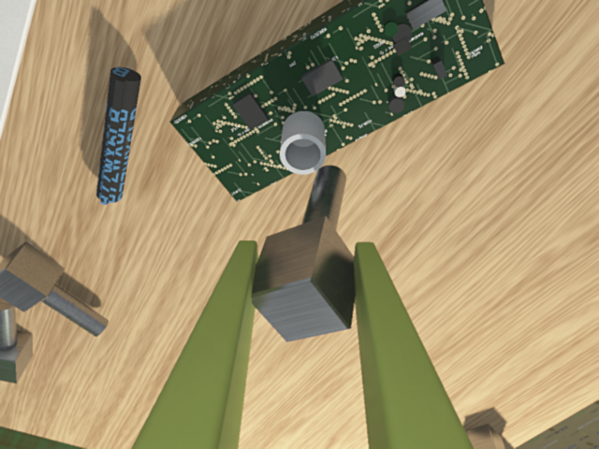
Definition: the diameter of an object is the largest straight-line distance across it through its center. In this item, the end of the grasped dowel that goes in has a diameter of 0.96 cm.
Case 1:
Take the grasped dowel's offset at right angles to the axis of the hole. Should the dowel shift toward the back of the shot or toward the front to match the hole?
Toward the front
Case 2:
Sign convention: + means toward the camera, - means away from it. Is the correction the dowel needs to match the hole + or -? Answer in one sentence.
The correction is +.
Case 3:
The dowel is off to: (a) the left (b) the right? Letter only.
b
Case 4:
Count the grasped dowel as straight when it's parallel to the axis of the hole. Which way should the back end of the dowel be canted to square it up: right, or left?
It should be canted right.
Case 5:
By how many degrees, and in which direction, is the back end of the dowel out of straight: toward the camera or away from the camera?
3°, away from the camera
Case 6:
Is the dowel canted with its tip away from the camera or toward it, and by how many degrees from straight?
Tip toward the camera, 3°
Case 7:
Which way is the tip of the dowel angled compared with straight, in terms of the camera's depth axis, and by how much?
Toward the camera, 3°
